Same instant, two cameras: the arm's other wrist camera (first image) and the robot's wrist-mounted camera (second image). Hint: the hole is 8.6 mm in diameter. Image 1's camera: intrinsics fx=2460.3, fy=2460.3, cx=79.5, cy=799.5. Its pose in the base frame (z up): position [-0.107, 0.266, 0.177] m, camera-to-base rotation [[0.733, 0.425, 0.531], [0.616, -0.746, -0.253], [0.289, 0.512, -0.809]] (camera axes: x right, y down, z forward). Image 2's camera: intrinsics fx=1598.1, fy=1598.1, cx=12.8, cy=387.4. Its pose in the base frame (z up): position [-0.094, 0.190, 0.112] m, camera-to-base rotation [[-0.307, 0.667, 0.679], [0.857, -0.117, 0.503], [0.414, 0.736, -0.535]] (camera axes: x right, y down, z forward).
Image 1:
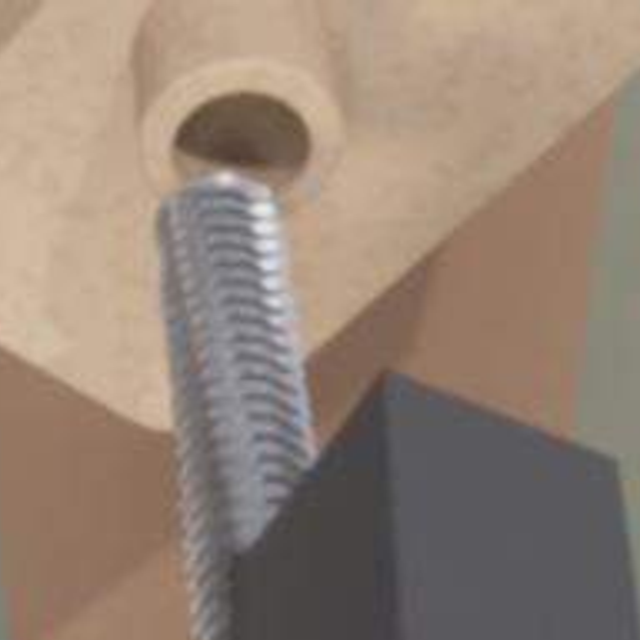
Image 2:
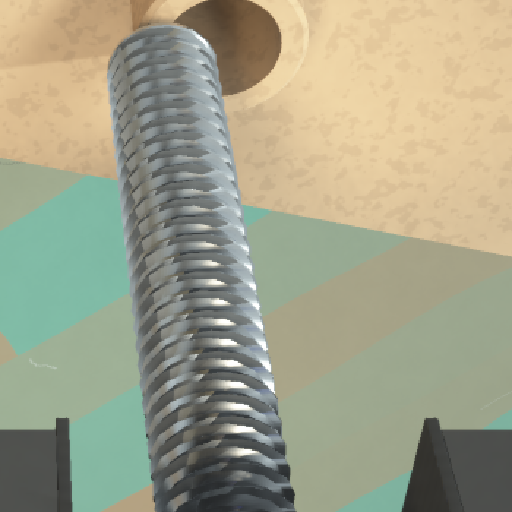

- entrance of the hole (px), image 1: (241, 149)
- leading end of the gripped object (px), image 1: (215, 220)
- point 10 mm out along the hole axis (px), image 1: (251, 258)
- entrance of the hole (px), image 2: (221, 48)
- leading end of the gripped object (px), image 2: (160, 65)
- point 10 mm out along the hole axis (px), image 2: (234, 135)
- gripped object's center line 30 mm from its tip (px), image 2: (205, 373)
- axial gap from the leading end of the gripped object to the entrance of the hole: 1 mm
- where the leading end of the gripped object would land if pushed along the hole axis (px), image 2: (159, 54)
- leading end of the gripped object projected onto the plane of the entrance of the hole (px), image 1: (214, 206)
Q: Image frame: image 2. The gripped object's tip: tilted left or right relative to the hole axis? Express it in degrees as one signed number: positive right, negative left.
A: -1
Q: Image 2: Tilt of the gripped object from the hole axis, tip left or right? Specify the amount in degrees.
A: left, 1 degree
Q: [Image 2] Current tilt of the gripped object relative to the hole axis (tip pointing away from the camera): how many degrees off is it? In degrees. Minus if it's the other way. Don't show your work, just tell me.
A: -1
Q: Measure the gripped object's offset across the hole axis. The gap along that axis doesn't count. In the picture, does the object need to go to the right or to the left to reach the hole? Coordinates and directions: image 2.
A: It needs to go to the right.
